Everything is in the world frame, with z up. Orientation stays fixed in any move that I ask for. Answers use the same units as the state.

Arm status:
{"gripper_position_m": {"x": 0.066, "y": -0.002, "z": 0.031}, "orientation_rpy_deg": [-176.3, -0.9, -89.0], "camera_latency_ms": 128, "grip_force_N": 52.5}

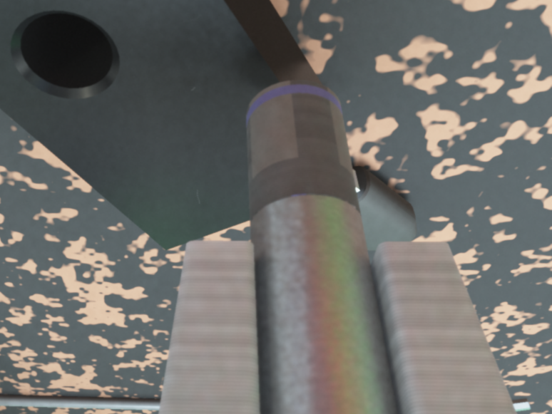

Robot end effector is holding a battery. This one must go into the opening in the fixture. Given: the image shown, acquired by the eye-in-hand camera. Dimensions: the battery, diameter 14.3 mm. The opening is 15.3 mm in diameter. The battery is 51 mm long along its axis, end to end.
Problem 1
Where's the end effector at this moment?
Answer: {"x": 0.066, "y": -0.002, "z": 0.031}

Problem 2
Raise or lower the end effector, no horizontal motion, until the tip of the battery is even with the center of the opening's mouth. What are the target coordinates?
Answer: {"x": 0.066, "y": -0.002, "z": 0.020}
